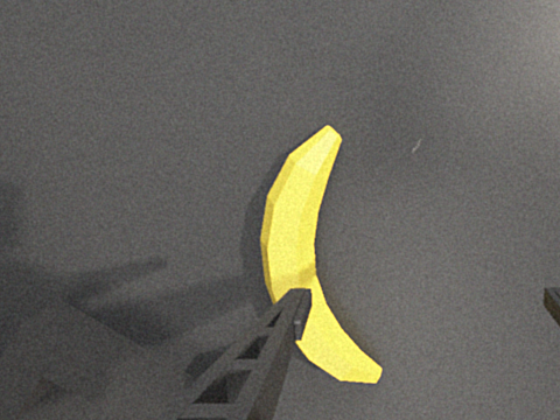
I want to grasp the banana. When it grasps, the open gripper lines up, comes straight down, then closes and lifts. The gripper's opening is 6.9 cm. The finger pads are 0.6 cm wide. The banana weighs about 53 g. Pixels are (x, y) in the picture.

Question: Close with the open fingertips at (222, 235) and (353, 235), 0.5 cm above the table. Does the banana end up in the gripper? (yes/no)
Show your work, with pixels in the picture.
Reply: Way in: clear.
The fingers overlap it by 1.8 cm from their tips.
Width at the pads: 2.7 cm
Once gripped, the pads press on it about 5° from head-on.
Weight: about 53 g
Center of mass: (306, 275), 2.1 cm horizontally from the middle of where it's gripped
The pads can hold that.
Answer: yes
